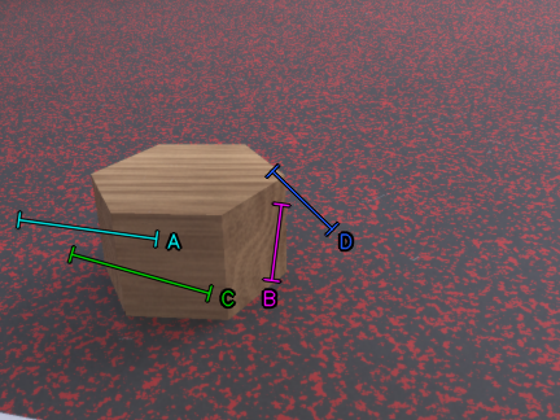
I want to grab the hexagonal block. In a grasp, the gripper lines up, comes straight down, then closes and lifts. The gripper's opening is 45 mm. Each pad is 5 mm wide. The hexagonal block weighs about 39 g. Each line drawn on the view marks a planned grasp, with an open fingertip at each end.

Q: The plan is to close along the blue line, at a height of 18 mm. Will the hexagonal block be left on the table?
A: Yes.
